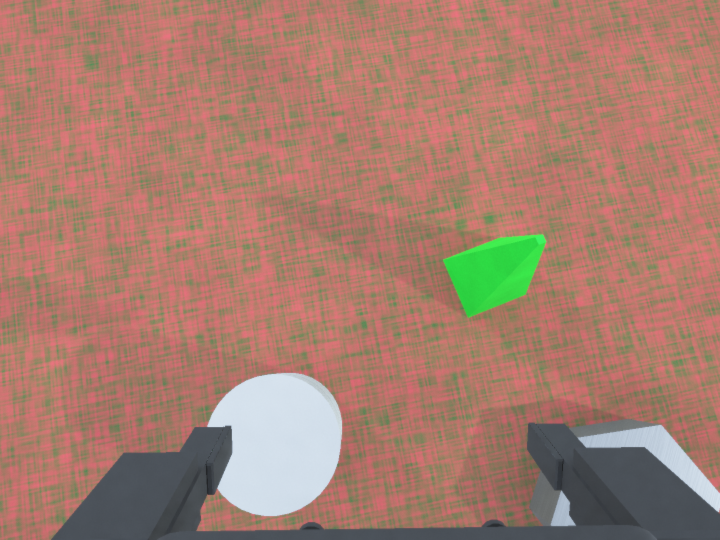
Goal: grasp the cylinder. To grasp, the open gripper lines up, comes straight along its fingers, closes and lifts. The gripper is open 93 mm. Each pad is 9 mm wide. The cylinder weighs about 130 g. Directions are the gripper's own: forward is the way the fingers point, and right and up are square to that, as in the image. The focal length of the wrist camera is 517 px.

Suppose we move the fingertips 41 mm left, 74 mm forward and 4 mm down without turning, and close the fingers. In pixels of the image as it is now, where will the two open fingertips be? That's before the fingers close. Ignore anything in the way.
(177, 367) and (381, 366)

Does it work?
No
